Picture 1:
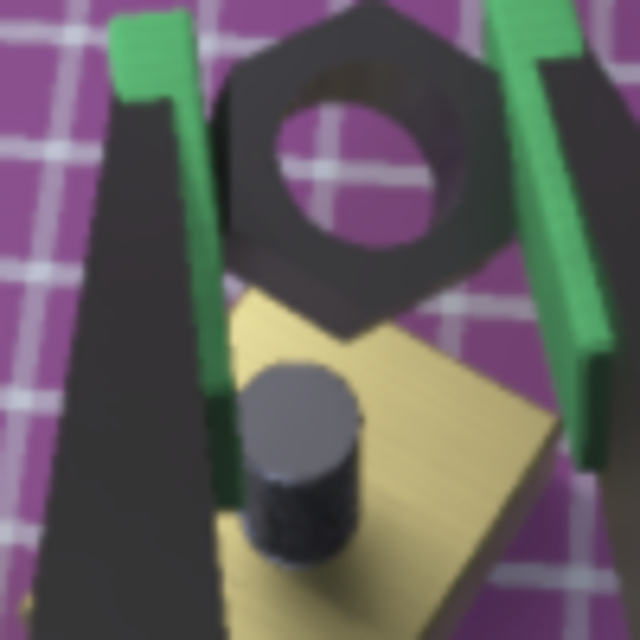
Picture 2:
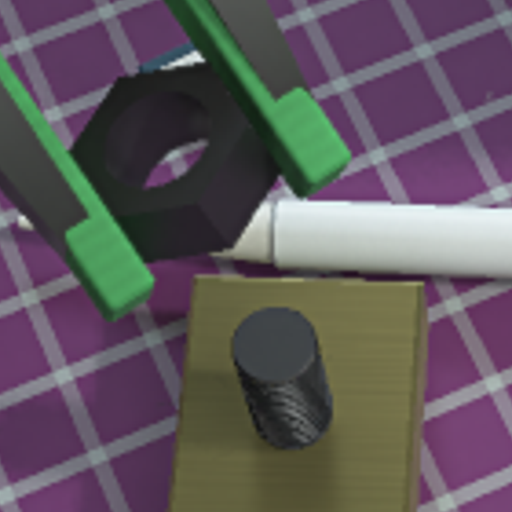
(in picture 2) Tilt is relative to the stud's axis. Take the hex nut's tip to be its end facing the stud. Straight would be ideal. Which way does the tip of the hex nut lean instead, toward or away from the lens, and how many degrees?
Toward the lens, 9°
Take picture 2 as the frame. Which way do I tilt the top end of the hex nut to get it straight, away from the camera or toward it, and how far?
Toward the camera, 9 degrees
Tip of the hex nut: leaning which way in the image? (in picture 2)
Right
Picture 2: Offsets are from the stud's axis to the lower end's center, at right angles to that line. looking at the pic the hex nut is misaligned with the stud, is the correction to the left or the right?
to the right
